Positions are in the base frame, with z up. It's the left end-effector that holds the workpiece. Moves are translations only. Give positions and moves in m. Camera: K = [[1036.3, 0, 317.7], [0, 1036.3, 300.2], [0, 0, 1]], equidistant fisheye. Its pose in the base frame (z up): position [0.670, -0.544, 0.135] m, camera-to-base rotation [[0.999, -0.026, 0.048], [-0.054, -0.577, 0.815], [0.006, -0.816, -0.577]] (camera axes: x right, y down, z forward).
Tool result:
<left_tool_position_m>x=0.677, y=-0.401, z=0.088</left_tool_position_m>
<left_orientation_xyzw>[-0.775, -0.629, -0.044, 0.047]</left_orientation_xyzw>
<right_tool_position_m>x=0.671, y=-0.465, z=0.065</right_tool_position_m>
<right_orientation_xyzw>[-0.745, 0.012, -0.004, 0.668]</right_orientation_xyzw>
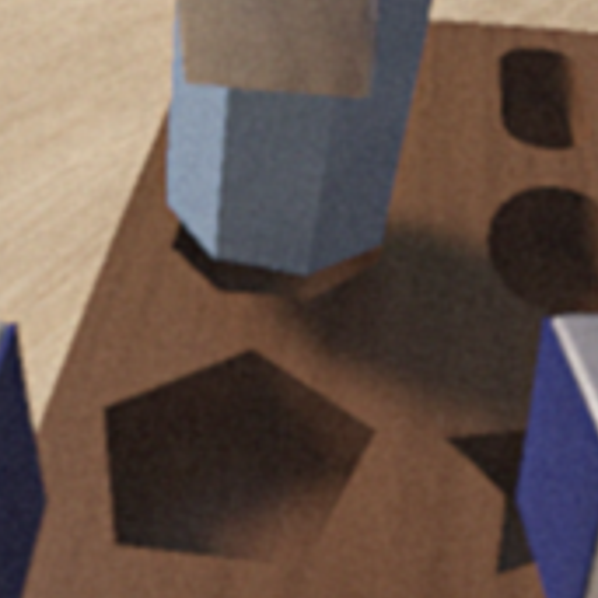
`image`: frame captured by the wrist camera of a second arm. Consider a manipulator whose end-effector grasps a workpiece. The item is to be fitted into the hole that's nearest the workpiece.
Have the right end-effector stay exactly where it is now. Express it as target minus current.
x=0.000, y=0.000, z=0.000

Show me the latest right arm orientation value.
[-0.745, 0.012, -0.004, 0.668]
